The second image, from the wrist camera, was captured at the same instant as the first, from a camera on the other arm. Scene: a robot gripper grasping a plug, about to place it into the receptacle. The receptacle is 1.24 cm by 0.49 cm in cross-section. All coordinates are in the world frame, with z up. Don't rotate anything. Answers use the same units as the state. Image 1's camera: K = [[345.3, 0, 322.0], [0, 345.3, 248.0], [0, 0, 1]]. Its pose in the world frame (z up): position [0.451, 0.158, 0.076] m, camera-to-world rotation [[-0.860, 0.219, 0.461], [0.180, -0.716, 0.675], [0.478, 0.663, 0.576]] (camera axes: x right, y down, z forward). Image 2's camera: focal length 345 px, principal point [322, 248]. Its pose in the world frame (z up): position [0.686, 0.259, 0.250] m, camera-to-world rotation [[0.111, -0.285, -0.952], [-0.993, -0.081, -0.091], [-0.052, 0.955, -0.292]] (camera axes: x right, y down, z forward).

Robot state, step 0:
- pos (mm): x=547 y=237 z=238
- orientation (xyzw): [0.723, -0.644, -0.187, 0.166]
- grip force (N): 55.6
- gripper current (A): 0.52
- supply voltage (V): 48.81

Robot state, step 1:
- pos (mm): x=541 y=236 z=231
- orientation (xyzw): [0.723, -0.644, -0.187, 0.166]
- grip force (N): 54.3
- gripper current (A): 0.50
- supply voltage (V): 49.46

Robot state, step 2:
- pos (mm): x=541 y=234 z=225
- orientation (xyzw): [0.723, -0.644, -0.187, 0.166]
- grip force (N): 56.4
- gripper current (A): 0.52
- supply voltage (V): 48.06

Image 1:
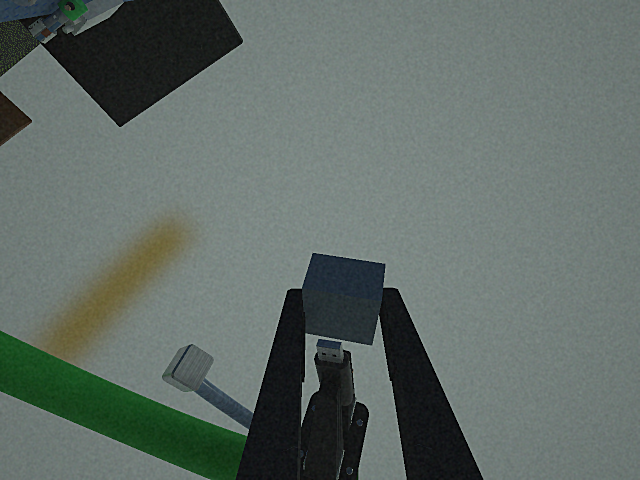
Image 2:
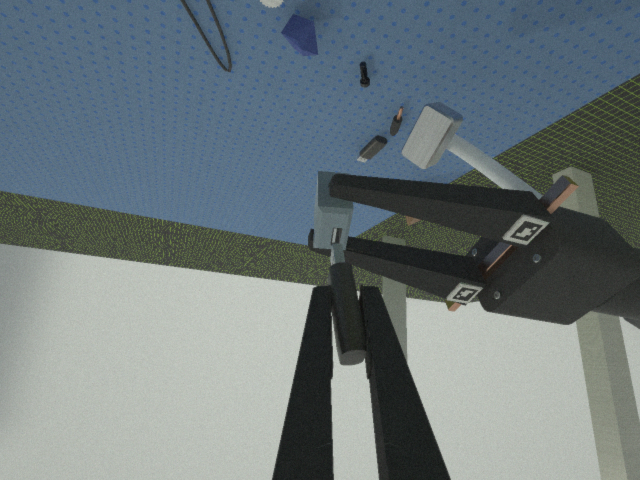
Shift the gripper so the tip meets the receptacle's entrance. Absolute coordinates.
x=524 y=232 z=212
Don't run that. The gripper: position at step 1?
x=541 y=236 z=231
